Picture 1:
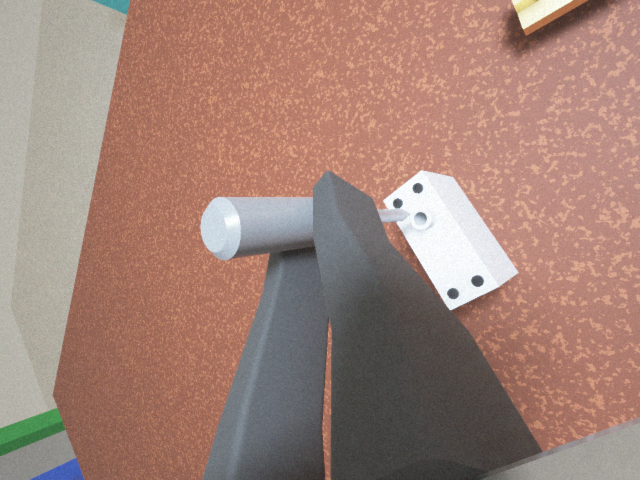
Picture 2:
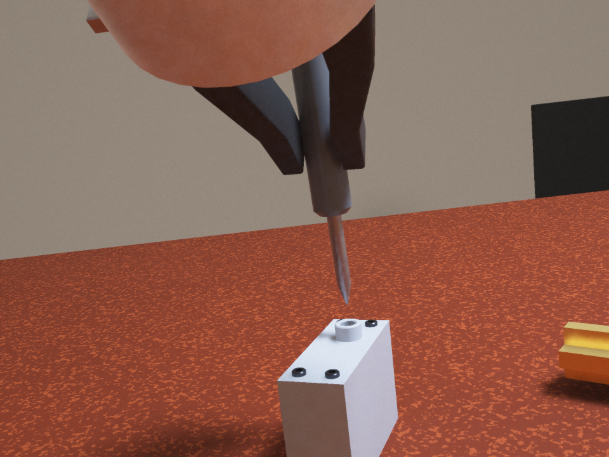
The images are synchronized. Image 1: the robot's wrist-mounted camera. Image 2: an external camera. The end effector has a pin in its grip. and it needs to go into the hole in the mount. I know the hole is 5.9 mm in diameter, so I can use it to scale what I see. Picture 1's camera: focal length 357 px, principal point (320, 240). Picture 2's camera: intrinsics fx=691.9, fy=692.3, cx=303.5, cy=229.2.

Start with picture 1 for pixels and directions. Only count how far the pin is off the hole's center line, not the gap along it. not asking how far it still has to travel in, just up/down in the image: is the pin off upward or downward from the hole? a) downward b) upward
b
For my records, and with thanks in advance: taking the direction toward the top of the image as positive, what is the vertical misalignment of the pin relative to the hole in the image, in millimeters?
+2 mm
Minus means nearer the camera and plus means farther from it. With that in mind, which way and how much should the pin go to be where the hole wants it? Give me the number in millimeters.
-2 mm
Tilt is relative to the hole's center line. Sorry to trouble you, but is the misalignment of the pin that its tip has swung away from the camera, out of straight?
No
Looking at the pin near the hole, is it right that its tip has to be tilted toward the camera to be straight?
No
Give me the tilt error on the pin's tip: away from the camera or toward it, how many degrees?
Toward the camera, 2°
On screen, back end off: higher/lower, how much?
Lower, 2°
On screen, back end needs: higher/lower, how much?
Higher, 2°
